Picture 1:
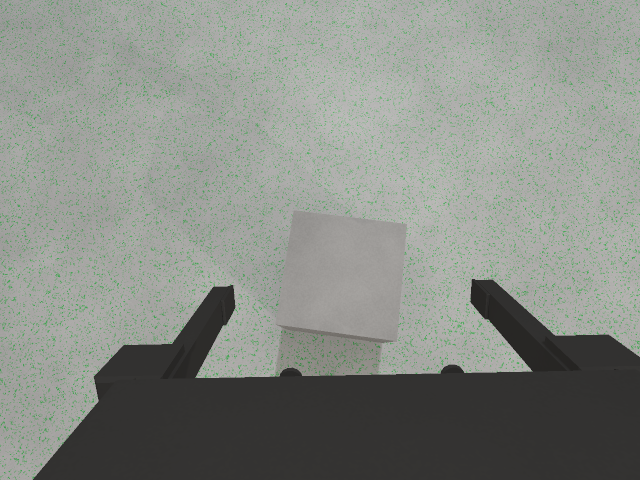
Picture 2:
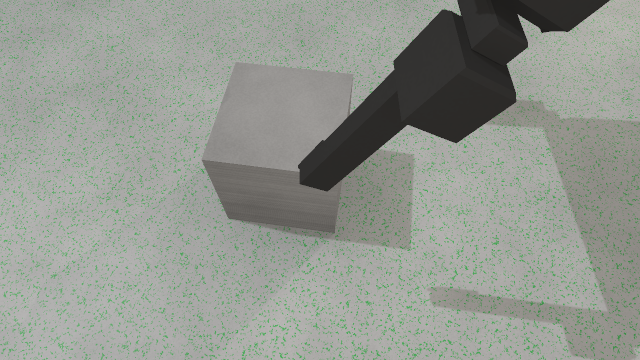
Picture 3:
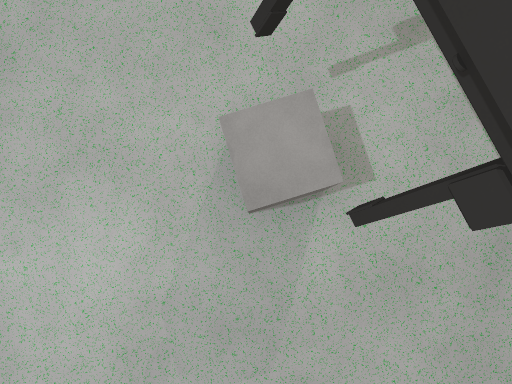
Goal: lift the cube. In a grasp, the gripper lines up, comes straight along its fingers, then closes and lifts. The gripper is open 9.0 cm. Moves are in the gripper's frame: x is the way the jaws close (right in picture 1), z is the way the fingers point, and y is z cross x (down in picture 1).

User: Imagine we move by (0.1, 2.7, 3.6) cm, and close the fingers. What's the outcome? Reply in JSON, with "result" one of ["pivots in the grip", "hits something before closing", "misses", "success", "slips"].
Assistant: {"result": "success"}
